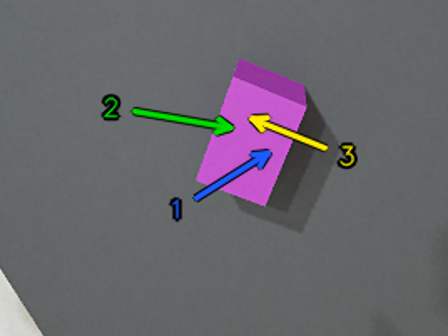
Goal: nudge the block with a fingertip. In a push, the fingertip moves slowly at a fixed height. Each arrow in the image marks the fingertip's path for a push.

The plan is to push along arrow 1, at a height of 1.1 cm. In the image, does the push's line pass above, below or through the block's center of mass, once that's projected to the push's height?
Below it

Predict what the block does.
It slides, and turns counterclockwise by about 25° (seen from above).
